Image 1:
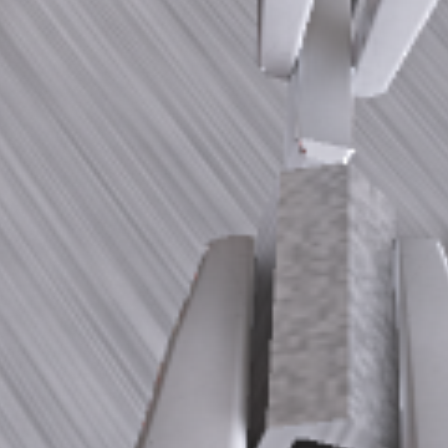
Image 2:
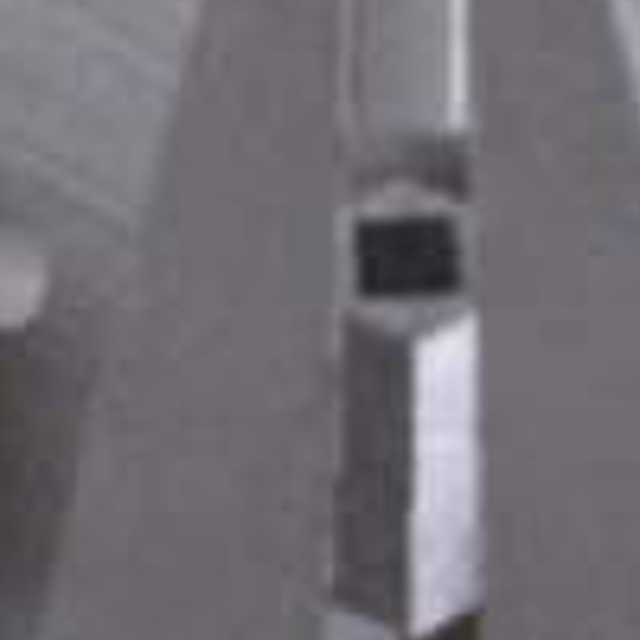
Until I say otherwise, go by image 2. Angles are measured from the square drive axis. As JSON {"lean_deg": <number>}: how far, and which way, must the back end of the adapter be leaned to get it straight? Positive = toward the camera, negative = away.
{"lean_deg": 2}
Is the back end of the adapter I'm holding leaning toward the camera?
No.
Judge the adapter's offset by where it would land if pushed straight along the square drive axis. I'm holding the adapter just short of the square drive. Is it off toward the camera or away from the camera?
It's off toward the camera.
